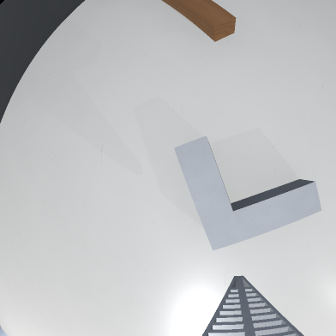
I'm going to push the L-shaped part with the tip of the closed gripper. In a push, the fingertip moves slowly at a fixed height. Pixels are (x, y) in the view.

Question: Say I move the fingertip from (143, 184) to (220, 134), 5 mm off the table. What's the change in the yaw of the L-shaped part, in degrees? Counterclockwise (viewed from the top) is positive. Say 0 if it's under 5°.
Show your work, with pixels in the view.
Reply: In the view, it goes mostly right.
The center of mass is at (240, 199).
The push's line passes above the center of mass.
Pushing right, above the center of mass, turns it clockwise.
Answer: -36
